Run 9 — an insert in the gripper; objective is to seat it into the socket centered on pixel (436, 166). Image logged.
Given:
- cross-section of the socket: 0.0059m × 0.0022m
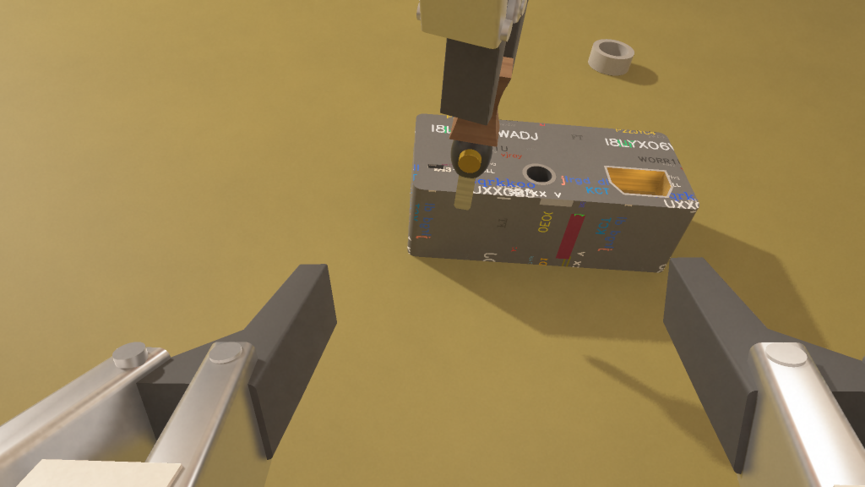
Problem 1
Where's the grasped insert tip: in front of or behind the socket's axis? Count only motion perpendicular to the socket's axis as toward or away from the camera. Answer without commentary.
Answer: In front
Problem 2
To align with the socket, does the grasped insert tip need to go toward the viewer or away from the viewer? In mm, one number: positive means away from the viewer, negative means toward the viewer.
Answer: 21.1
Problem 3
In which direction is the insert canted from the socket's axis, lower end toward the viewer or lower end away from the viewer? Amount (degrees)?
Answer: 0°
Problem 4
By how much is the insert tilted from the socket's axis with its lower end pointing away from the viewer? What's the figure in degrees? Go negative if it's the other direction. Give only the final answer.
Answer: 0
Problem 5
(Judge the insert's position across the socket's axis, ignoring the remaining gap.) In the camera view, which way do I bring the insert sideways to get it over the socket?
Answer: To the left
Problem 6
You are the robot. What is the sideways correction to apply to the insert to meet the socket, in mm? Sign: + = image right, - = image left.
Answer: -11.3 mm
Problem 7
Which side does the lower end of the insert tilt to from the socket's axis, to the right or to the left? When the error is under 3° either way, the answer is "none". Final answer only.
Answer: none
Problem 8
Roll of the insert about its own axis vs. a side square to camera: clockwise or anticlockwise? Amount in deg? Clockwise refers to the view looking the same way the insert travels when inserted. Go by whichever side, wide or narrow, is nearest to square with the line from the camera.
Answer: 0°
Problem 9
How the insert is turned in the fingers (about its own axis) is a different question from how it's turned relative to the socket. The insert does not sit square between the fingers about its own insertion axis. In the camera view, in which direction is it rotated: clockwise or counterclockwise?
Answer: Counterclockwise
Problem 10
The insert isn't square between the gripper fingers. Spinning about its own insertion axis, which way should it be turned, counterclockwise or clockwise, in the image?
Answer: clockwise
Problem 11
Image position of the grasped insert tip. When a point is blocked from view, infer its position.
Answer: [462, 207]
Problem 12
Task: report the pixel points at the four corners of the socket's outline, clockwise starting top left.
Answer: [428, 164], [444, 165], [444, 168], [428, 167]
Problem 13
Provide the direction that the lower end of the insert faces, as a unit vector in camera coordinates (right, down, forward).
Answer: [-0.08, 0.70, 0.71]
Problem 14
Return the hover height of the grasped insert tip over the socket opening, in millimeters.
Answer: 0.2
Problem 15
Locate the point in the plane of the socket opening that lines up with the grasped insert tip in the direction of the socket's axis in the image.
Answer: [461, 208]
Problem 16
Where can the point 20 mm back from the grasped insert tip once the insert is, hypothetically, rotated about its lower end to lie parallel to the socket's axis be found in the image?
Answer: [469, 161]
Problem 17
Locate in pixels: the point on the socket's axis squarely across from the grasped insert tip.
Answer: [436, 166]
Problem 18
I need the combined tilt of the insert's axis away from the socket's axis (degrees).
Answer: 0
